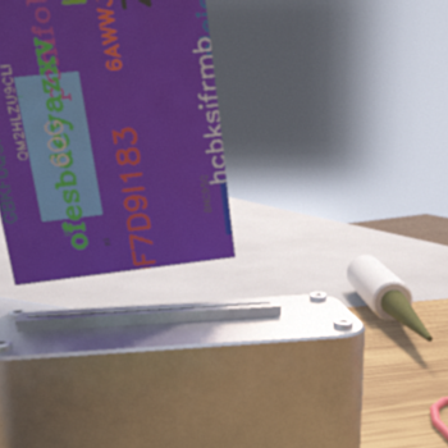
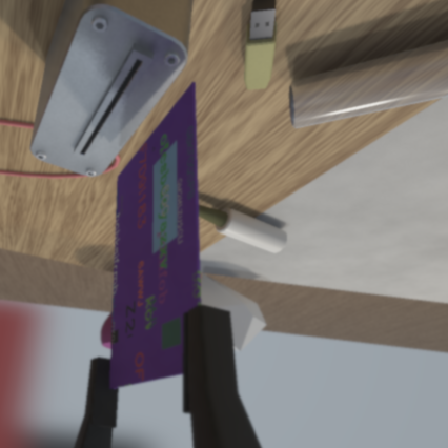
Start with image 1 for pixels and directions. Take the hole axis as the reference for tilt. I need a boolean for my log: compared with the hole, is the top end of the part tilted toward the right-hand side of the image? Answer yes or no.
no
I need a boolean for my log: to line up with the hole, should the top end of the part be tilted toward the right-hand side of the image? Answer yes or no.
yes
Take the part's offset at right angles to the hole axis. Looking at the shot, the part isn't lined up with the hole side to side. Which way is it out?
Left
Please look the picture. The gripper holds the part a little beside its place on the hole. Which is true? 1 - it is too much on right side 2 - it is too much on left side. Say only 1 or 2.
2
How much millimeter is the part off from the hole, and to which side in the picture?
5.1 mm to the left
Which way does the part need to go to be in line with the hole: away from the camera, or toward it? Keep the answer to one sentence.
It needs to go toward the camera.
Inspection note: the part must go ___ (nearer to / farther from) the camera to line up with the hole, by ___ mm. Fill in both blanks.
Nearer to, 15.5 mm
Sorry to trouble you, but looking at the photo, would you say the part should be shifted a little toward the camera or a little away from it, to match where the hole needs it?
toward
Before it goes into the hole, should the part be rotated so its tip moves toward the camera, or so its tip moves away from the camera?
It should be rotated so its tip moves away from the camera.
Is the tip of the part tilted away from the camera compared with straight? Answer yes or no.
no
